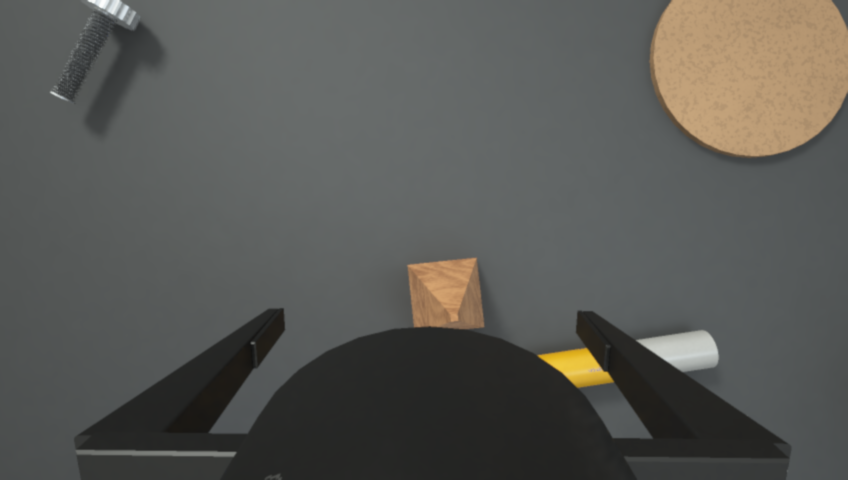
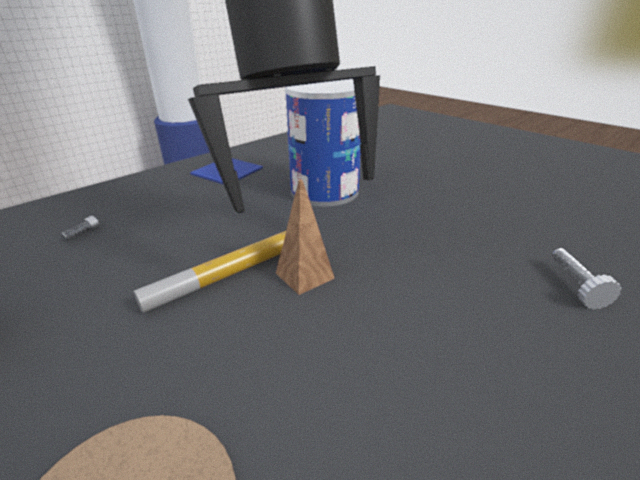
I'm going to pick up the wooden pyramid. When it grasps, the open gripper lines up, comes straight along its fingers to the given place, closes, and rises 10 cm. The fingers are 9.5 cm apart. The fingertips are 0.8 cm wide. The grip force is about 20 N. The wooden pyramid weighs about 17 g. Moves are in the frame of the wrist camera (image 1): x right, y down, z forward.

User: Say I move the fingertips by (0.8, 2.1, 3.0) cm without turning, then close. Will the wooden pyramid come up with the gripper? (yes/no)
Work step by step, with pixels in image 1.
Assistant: Open fingertips: (328, 359) and (572, 362)
Their height above the table: 3.5 cm
Way in: clear.
Between the pads: nothing. They close 1.0 cm to the side of it.
Answer: no
